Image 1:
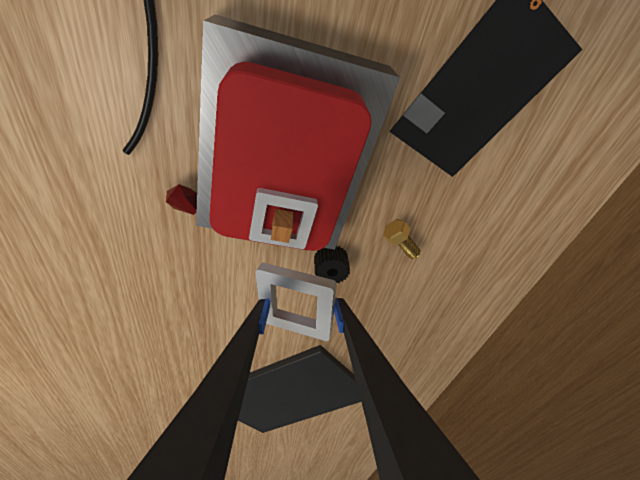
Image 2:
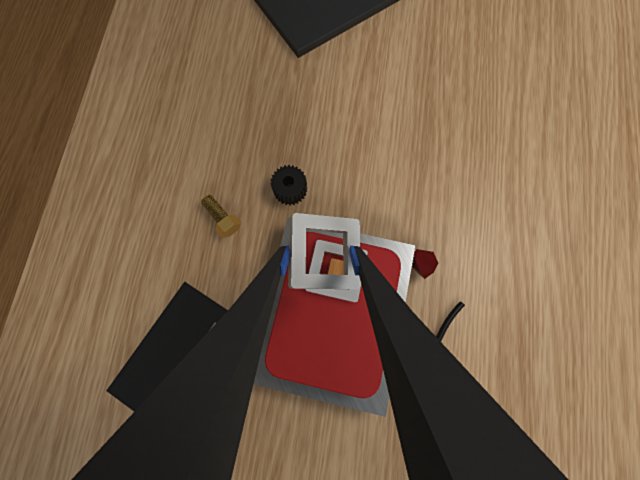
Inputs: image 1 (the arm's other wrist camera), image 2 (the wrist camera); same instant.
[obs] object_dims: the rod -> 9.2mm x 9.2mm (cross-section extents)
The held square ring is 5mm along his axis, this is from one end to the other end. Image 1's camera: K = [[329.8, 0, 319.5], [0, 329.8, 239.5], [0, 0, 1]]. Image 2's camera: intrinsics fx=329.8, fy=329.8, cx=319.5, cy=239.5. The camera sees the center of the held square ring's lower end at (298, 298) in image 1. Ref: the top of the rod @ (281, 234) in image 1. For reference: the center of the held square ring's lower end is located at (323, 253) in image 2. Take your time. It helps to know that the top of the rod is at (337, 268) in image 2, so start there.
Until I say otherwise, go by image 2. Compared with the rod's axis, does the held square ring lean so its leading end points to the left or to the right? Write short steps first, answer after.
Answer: Leading end at (323, 253)
10 mm back along its center line: (332, 250)
If it were straight, that would be at (323, 248)
The difference has a component of 8.7 px to the right
At about 2.48 px/mm, that's 8.7 / 2.48 = 3.5 mm
Its tail end leans asin(3.5 / 10) = 20° that way, so its leading end points to the left
Answer: Left
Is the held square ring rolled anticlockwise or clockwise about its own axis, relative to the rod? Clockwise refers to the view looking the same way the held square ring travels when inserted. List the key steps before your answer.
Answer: Across its leading end, its midline runs from (323, 289) to (323, 218)
Matched to the rod, that would run from (315, 288) to (330, 220)
So it's rolled about 13° anticlockwise
Answer: Anticlockwise
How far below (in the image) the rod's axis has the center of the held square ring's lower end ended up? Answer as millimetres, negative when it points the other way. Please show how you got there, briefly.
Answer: Leading end at (323, 253), rod at (337, 268)
Gap along the axis ≈ 40.1 mm
Pushed straight on, it lands at (322, 265)
Its miss has a component of 2.2 px toward the top of the picture
Scale that way ≈ 1.81 px/mm
Offset = 2.2 / 1.81 = 1.2 mm
Answer: -1.2
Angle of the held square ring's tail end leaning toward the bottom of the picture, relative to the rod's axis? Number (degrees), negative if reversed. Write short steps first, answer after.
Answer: Leading end at (323, 253)
10 mm back along its center line: (332, 250)
If it were straight, that would be at (323, 248)
The difference has a component of 1.1 px toward the bottom of the picture
At about 2.44 px/mm, that's 1.1 / 2.44 = 0.5 mm
Its tail end leans asin(0.5 / 10) = 3° that way, so its leading end points toward the top of the picture
Answer: 3
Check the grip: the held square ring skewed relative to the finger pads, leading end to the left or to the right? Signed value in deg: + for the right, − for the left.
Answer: -21
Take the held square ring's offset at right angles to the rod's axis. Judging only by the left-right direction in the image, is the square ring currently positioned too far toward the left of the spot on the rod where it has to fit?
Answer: Yes
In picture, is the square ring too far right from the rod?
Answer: No
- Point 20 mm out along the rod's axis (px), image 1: (279, 262)
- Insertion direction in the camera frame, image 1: [-0.05, -0.64, 0.77]
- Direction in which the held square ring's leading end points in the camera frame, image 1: [0.31, -0.56, 0.77]
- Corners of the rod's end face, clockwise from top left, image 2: (331, 258), (347, 261), (344, 278), (327, 274)
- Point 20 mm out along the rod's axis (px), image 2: (339, 262)
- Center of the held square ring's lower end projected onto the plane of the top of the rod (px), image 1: (298, 236)
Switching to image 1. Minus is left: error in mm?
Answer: 8.4 mm
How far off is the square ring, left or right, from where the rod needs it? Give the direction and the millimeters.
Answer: 8.4 mm right
